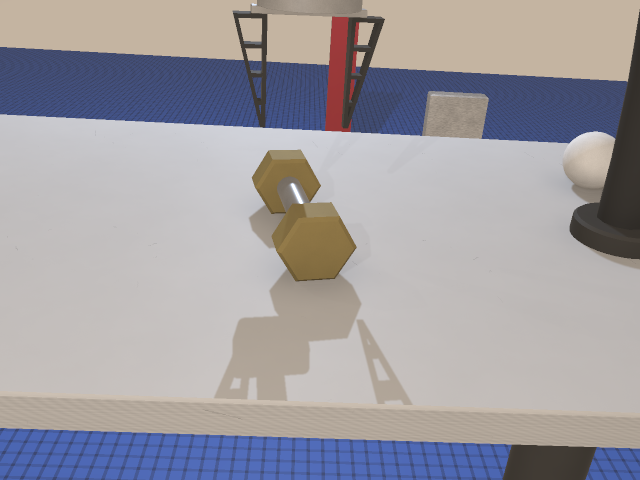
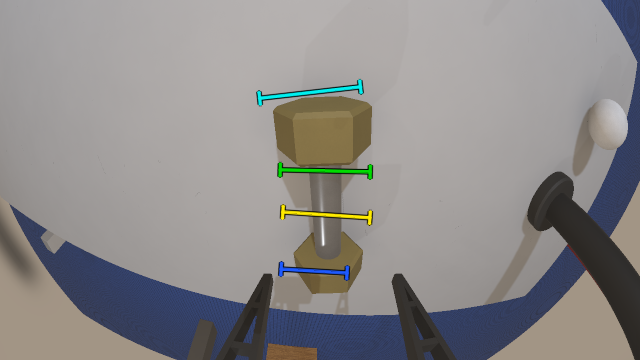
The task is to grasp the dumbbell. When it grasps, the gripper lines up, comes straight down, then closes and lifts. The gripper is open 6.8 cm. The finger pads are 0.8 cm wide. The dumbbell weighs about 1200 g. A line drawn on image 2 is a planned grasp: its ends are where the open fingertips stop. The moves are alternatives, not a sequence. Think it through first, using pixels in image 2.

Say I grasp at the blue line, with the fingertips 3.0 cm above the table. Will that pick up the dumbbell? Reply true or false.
Open fingertips: (281, 269) and (347, 272)
Way in: a finger hits the dumbbell at (349, 287).
Answer: false

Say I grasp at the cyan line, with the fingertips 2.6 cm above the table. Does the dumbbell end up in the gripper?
Open fingertips: (259, 98) and (360, 86)
Way in: clear.
Between the pads: nothing. They close 0.3 cm to the side of it.
Answer: No.
